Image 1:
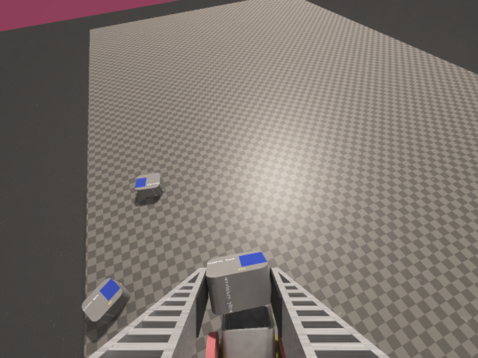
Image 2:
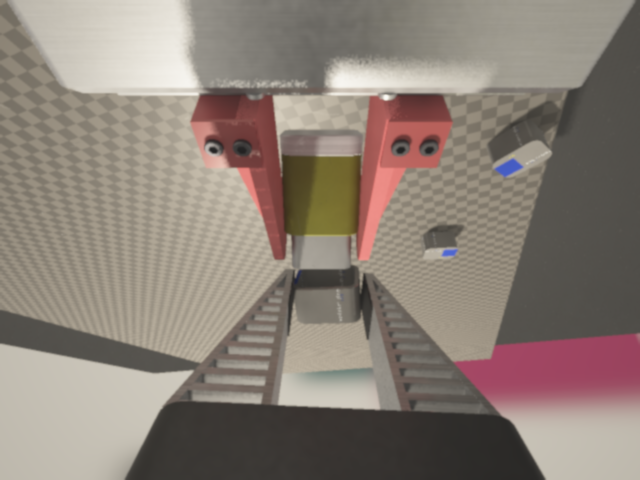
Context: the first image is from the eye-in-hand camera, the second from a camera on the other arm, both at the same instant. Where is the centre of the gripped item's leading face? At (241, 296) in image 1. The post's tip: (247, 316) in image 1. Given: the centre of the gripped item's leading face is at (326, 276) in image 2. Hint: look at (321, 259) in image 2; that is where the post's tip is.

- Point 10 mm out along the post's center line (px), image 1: (246, 299)
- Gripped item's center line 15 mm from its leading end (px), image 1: (237, 270)
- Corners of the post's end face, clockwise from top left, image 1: (223, 307), (269, 304), (275, 328), (220, 331)
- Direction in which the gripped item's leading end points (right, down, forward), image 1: [0.15, 0.99, 0.03]
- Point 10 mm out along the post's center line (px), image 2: (321, 276)
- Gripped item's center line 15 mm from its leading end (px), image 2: (329, 301)
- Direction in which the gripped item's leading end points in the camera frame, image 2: [-0.09, -0.93, -0.36]
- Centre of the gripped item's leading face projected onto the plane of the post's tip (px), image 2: (326, 257)
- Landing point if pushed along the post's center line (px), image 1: (242, 315)
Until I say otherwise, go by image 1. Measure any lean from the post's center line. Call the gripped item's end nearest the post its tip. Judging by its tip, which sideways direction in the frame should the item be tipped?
Left
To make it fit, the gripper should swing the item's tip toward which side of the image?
Left
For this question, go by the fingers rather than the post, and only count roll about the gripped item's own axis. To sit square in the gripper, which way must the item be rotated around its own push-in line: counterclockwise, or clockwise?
It must be rotated clockwise, by 6 degrees.
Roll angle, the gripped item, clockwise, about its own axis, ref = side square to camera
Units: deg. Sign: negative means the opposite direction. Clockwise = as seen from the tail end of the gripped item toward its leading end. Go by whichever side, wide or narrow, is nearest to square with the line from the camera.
-1
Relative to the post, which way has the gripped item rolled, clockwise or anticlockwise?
Anticlockwise
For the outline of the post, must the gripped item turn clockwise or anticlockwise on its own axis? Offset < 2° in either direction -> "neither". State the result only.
Clockwise
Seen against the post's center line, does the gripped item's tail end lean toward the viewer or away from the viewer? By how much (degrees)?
Toward, 1°
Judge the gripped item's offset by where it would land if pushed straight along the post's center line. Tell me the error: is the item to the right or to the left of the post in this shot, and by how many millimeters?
To the left, 2.8 millimeters
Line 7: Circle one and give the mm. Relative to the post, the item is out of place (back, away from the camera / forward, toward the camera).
Back, away from the camera, 2.0 mm
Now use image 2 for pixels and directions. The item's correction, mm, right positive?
-2.8 mm
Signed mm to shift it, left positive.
2.8 mm
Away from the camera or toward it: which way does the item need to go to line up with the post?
toward
